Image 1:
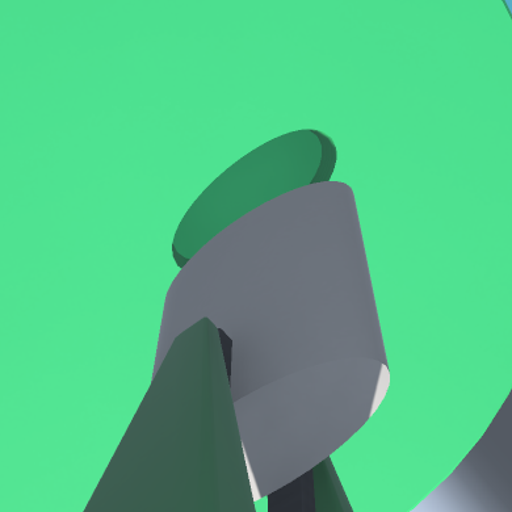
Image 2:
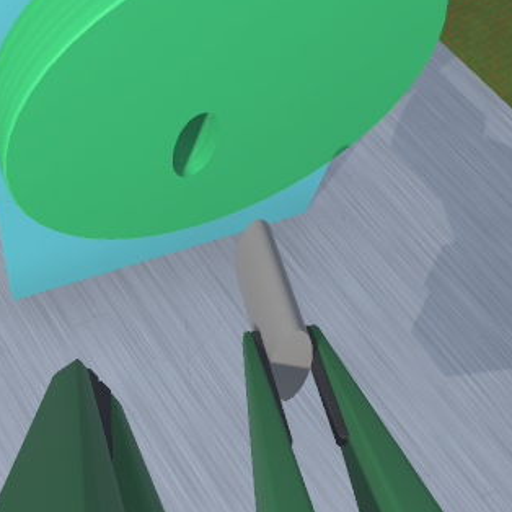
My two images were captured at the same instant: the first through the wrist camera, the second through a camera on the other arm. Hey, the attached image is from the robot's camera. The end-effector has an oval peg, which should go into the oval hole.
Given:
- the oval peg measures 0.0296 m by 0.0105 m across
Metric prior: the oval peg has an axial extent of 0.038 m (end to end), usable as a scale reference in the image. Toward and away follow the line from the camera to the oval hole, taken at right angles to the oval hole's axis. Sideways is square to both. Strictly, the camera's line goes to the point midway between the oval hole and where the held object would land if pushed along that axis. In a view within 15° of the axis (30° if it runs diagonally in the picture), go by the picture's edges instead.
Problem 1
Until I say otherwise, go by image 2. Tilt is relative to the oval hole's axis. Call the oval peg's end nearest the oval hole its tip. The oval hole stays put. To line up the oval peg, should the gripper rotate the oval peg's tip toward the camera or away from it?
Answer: Rotate the tip 20° toward the camera.
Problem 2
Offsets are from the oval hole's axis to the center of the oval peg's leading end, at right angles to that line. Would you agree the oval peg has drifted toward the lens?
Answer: Yes
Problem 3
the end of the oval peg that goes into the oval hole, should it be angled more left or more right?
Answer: left
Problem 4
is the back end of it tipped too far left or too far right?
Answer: left
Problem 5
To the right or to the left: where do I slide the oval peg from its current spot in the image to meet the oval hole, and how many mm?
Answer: To the left, 1.3 mm
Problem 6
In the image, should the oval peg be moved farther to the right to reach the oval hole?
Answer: No
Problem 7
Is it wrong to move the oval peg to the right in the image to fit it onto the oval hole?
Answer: Yes
